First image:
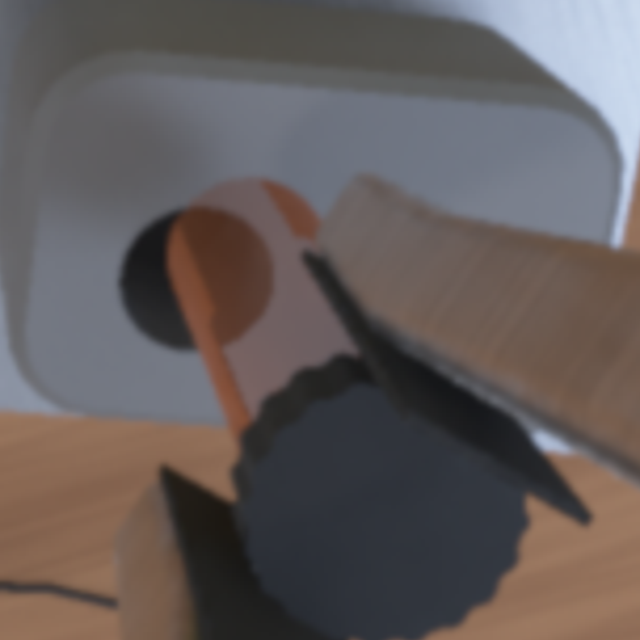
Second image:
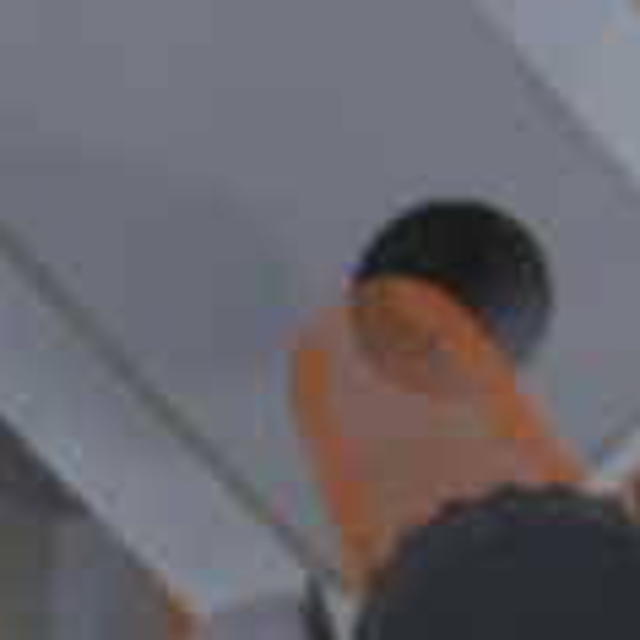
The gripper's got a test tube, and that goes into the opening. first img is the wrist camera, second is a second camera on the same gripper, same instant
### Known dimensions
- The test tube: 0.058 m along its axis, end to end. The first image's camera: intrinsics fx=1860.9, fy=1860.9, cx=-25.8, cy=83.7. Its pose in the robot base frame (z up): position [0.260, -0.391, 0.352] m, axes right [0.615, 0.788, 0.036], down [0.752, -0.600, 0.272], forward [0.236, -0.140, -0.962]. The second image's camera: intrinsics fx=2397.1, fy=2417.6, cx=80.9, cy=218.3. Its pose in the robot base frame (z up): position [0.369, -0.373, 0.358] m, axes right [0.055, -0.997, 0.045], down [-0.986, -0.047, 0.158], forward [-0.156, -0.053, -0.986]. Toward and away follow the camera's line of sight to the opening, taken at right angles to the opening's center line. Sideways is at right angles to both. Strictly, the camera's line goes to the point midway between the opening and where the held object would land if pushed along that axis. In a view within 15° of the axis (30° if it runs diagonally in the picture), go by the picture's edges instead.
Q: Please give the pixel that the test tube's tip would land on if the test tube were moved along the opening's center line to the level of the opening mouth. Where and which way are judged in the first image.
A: (227, 213)
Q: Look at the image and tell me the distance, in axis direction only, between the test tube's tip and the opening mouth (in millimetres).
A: 10.8
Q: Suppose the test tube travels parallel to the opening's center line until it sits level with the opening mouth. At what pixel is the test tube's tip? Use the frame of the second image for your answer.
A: (362, 346)
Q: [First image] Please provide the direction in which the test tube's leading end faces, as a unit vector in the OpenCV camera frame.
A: [-0.02, -0.21, 0.98]
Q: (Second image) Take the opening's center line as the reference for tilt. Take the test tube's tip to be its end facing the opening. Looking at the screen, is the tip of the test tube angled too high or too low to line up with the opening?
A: Too high
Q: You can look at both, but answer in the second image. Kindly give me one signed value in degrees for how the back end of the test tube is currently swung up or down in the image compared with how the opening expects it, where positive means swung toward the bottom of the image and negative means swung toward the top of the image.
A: +3°
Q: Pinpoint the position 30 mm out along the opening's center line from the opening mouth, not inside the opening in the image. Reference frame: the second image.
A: (539, 387)
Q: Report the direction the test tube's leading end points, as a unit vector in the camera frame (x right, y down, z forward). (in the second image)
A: [-0.02, -0.21, 0.98]
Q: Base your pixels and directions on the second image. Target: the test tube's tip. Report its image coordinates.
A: (385, 376)
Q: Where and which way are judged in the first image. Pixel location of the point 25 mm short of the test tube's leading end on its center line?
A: (293, 341)
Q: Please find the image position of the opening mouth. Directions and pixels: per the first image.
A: (196, 280)
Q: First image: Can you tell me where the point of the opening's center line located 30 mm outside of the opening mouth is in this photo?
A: (248, 407)
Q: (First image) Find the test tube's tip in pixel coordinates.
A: (245, 251)
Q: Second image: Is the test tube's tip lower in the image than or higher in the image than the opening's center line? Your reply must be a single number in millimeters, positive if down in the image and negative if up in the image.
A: 3.6
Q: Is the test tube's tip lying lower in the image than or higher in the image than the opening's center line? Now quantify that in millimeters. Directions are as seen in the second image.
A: 3.6 mm lower
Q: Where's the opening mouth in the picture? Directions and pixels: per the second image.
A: (451, 300)
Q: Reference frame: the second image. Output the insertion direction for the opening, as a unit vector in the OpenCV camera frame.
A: [-0.04, -0.16, 0.99]
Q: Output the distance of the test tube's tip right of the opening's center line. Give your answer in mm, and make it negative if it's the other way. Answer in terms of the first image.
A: 5.6
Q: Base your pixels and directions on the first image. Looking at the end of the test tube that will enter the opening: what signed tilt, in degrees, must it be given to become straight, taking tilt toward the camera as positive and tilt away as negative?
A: 4°
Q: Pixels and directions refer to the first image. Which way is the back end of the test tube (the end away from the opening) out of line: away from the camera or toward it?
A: Toward it
